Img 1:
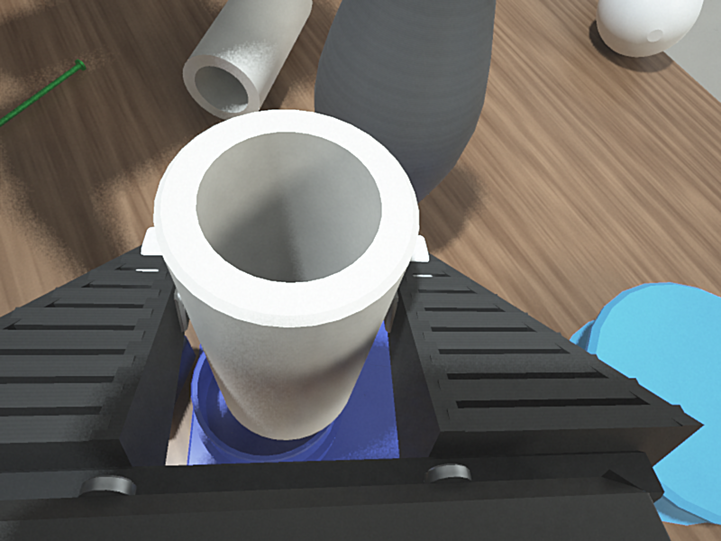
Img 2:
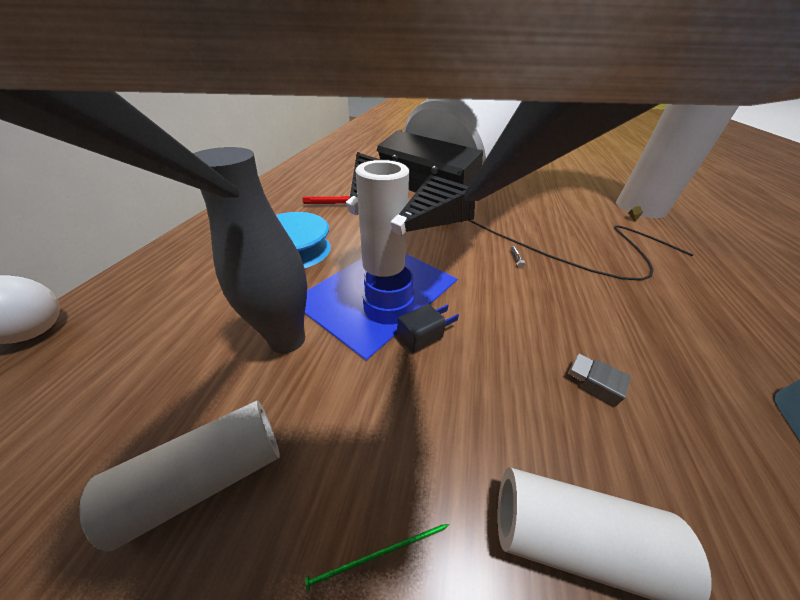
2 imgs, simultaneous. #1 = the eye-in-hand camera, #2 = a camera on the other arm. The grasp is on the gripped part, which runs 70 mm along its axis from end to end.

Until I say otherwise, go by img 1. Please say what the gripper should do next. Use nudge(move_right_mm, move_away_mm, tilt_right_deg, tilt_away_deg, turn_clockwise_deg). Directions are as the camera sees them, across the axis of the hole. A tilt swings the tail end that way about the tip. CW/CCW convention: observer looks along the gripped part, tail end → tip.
nudge(-4.9, 0.1, 0, 0, 0)
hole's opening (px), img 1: (269, 382)
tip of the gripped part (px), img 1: (288, 370)
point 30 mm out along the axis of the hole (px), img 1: (265, 342)
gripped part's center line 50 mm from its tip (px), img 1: (290, 277)
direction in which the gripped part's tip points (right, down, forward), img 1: [-0.13, 0.47, 0.87]
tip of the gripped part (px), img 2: (383, 263)
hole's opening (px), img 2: (388, 275)
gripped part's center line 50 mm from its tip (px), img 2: (382, 200)
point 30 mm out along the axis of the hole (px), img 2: (388, 242)
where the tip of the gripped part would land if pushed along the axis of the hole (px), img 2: (383, 273)
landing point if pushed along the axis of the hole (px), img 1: (288, 381)
